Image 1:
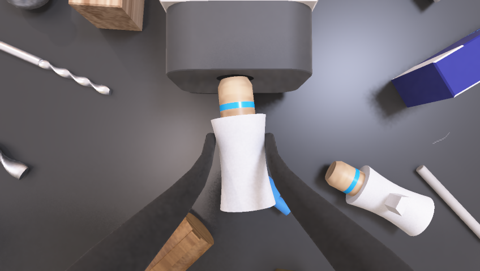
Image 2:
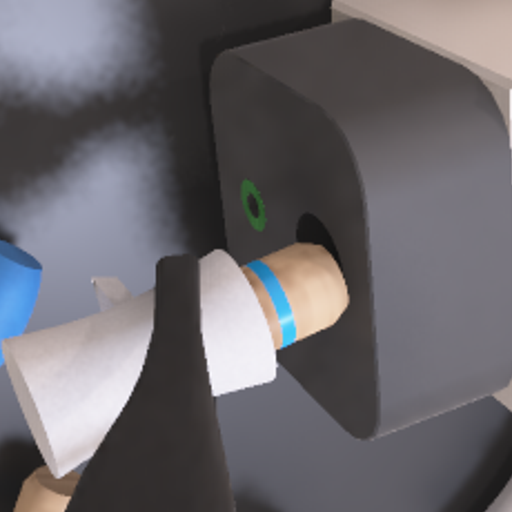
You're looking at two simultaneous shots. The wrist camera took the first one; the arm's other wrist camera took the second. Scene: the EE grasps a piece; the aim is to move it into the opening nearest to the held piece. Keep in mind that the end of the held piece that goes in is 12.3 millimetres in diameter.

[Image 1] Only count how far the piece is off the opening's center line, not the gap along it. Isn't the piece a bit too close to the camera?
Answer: Yes
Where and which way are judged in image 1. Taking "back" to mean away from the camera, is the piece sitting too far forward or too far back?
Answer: too far forward
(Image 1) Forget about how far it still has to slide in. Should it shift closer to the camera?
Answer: No
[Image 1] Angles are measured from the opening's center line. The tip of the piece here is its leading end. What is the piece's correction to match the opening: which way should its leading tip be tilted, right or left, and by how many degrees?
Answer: Right, 6 degrees
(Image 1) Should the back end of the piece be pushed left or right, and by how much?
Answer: Left, 6°
